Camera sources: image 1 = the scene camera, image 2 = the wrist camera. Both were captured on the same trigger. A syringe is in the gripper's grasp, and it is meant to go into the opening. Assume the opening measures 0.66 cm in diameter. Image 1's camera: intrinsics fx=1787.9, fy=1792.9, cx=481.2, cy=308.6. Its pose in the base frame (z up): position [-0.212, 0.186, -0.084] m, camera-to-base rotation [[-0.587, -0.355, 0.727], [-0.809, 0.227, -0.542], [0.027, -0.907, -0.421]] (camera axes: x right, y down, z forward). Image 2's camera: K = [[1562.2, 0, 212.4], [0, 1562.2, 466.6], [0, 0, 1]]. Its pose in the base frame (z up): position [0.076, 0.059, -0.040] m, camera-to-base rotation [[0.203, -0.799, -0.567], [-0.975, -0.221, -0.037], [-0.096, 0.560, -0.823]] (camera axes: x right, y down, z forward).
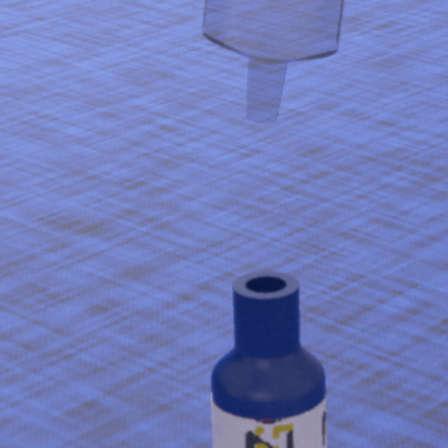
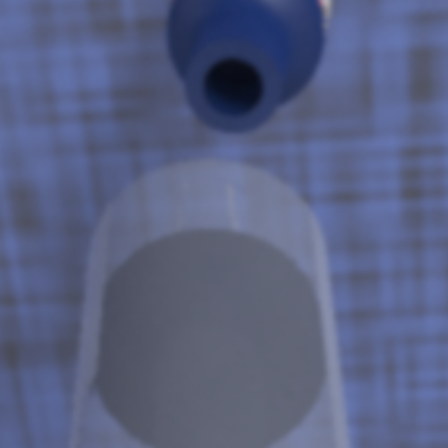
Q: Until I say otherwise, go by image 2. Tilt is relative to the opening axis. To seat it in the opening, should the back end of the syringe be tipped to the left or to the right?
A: left

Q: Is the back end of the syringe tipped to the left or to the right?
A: right

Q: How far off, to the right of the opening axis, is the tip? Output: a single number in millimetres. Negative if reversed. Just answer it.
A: 0.0

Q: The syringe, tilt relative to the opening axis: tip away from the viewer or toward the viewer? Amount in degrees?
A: toward, 3°

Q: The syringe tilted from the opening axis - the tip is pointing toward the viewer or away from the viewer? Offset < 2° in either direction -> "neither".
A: toward
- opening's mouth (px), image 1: (265, 284)
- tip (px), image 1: (261, 118)
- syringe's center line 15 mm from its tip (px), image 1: (272, 21)
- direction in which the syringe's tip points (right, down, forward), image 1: [-0.16, 0.90, 0.40]
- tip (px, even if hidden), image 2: (207, 194)
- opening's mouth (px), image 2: (233, 87)
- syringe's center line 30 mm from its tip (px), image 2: (209, 386)
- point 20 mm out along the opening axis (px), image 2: (215, 162)
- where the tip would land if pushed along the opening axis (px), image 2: (233, 87)
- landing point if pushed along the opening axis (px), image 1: (265, 284)
